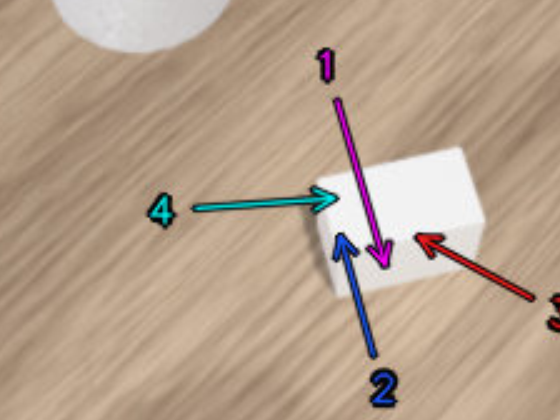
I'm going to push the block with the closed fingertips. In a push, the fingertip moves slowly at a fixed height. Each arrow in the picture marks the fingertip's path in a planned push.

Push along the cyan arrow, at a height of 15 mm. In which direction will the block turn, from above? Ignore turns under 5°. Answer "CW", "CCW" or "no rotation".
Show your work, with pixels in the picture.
The push goes from (195, 208) to (334, 198).
In the picture, it goes mostly right.
The center of mass is at (397, 224).
The push's line passes above the center of mass.
Pushing right, above the center of mass, turns it clockwise.
Answer: CW
